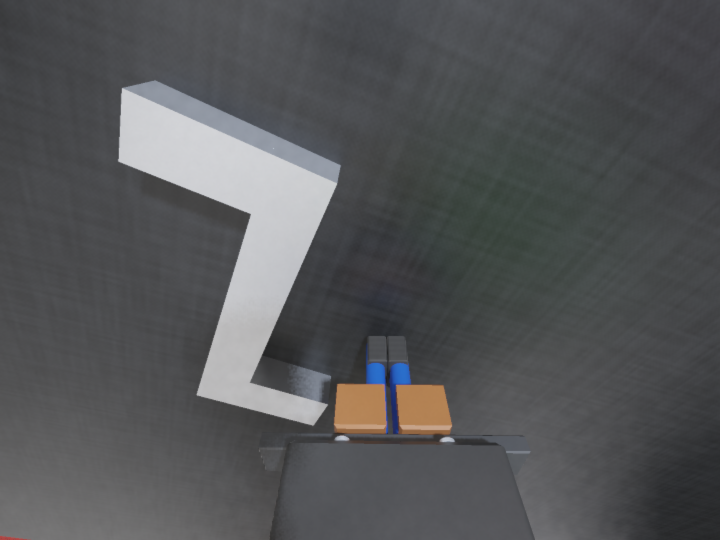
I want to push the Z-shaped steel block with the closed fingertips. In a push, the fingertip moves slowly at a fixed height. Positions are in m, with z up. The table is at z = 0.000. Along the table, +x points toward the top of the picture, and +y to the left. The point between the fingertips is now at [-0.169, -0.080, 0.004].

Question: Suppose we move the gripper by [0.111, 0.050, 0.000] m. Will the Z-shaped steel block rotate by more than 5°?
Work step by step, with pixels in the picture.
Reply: The push goes from [385, 349] to [224, 74].
In the picture, it goes mostly up.
The center of mass is at [256, 300]. Projected to the push's height, it's at [258, 294].
The push's line passes right of the center of mass.
Pushing up, right of the center of mass, turns it counterclockwise.
Answer: Yes

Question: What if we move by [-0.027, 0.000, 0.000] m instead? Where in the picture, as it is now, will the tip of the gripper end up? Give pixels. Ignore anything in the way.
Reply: [383, 385]

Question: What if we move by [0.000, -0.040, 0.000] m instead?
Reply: [471, 349]

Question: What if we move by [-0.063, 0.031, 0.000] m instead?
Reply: [327, 423]
